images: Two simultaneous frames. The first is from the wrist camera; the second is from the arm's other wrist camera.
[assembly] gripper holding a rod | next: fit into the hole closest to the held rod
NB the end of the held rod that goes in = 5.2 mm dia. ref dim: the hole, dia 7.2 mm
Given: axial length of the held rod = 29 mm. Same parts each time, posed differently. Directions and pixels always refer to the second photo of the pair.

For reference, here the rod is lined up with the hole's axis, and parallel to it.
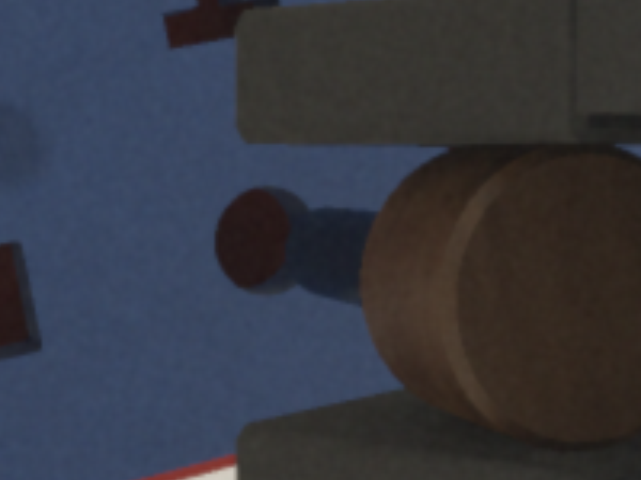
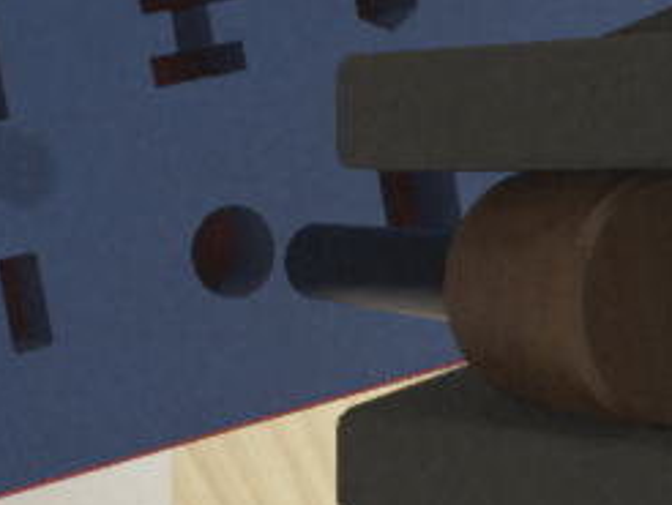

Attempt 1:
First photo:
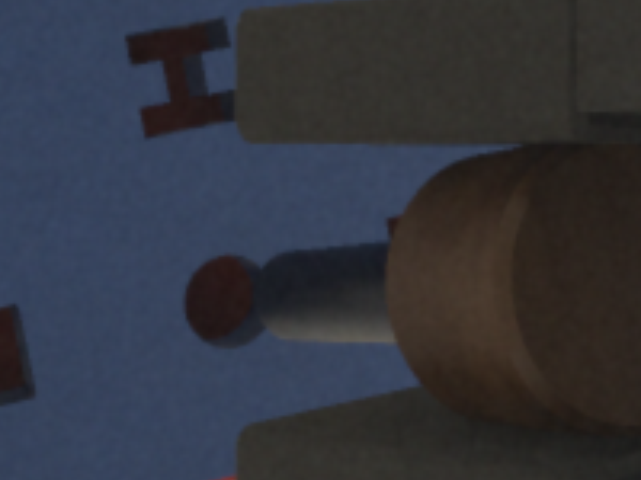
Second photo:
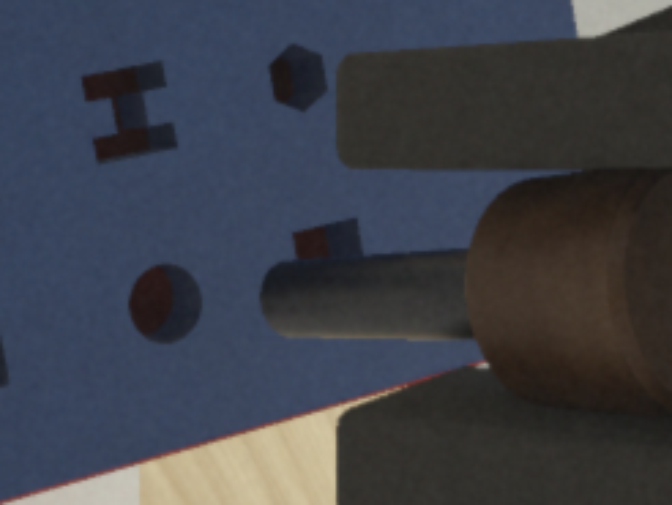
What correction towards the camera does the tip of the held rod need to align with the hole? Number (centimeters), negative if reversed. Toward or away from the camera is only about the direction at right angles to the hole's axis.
-0.45

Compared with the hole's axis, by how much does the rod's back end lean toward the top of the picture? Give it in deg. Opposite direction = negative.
8

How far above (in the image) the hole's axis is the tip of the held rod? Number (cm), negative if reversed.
0.22

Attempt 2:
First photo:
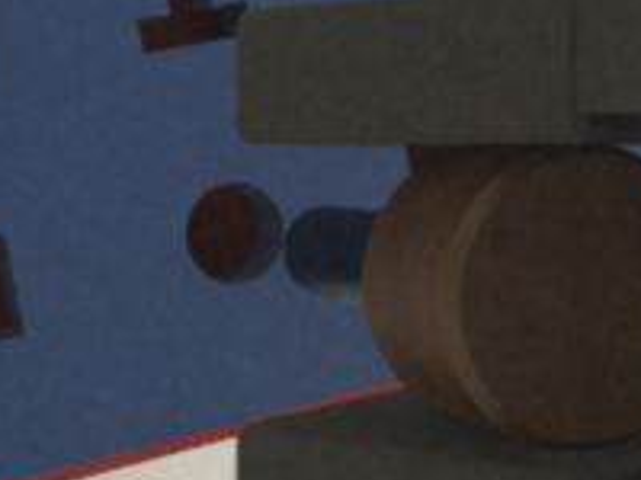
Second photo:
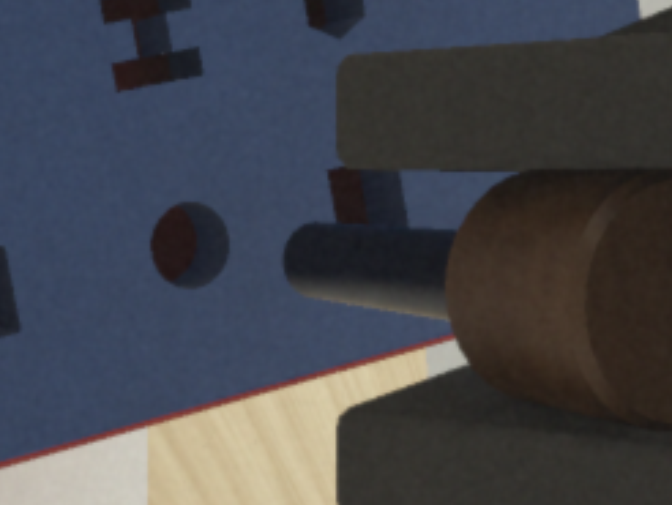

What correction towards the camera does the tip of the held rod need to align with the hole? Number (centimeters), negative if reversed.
0.00

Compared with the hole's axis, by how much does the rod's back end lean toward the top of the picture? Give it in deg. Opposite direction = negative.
0

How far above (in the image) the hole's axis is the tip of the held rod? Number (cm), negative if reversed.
-0.01

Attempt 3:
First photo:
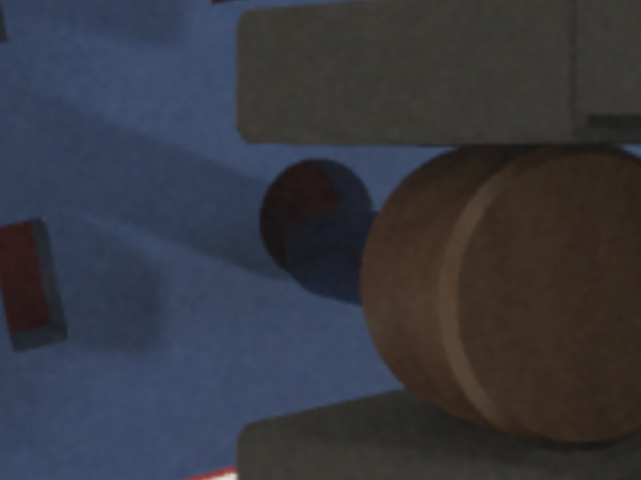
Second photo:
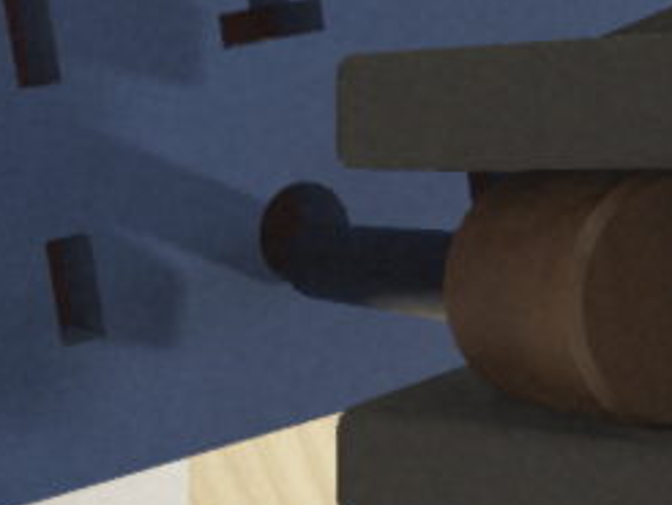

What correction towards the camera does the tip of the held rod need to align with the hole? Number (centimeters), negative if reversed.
0.04

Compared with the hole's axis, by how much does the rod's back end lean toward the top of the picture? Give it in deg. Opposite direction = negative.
2

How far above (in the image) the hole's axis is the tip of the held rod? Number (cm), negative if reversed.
-0.17

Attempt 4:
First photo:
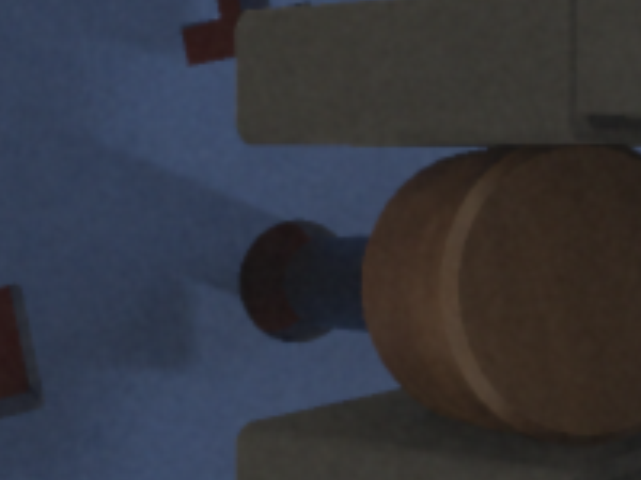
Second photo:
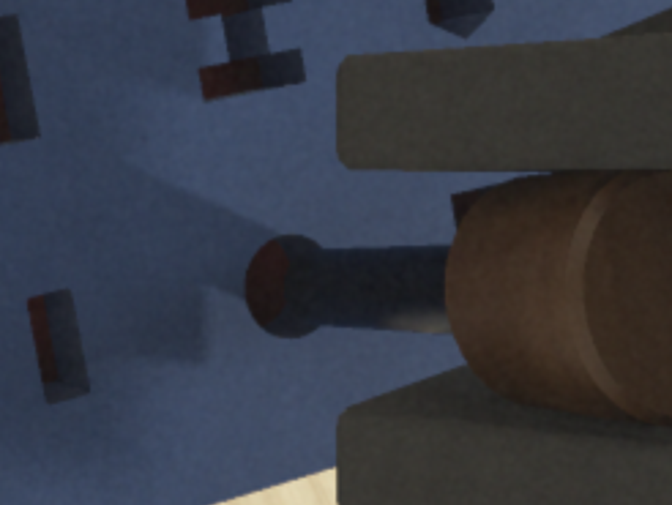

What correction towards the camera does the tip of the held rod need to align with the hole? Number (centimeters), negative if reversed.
0.14

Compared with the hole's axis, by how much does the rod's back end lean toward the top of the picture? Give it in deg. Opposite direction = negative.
4

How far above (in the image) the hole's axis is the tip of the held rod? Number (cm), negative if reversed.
0.02

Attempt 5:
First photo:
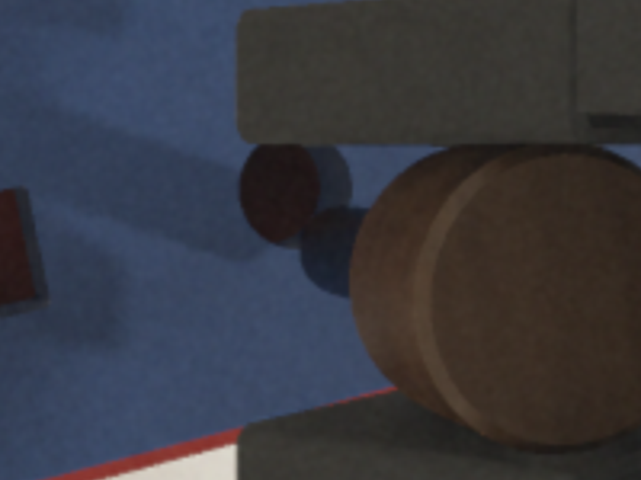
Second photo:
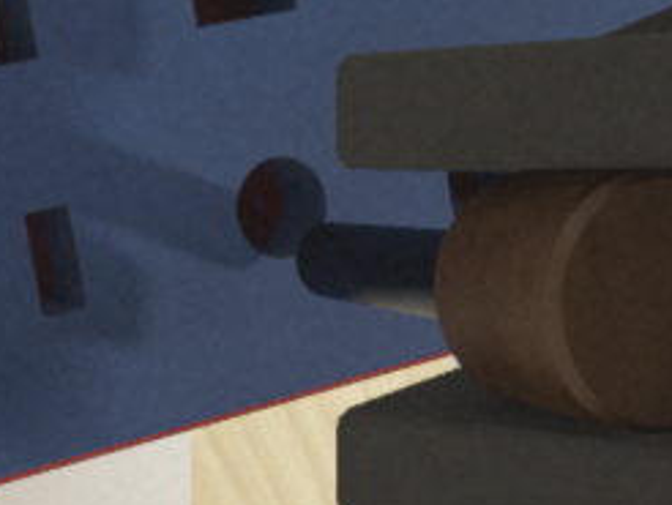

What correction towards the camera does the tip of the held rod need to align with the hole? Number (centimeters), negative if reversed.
0.19

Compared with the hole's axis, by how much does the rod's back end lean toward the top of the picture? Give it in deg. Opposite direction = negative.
0

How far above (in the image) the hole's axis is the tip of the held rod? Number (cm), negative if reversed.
-0.33
